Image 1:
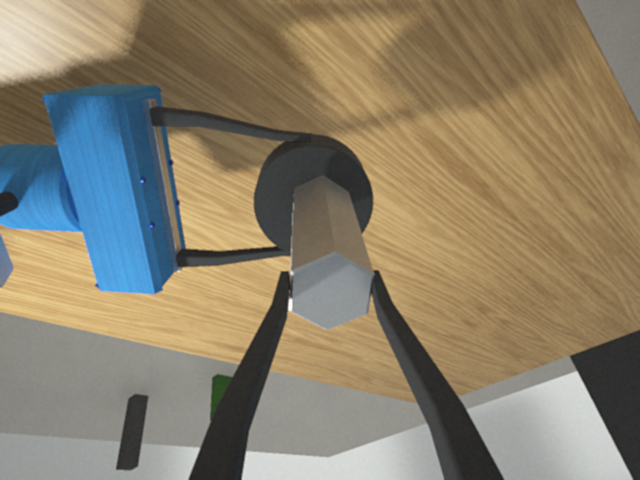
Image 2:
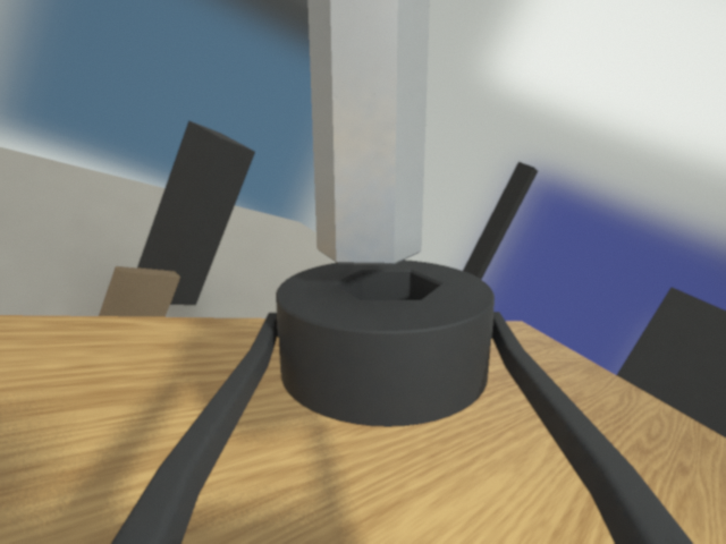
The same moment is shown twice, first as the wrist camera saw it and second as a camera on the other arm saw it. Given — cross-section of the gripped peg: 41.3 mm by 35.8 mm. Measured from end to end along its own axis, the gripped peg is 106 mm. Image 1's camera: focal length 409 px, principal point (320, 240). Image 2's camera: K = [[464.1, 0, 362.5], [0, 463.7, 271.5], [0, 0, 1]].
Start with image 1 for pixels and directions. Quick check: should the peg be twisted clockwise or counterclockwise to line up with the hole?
counterclockwise
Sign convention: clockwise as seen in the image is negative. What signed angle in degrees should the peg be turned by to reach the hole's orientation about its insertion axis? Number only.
5
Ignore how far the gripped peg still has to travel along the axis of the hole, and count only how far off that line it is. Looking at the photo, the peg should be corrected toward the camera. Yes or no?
No
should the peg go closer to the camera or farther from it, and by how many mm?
farther from the camera, 8.0 mm
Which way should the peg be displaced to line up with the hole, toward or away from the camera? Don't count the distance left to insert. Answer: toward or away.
away
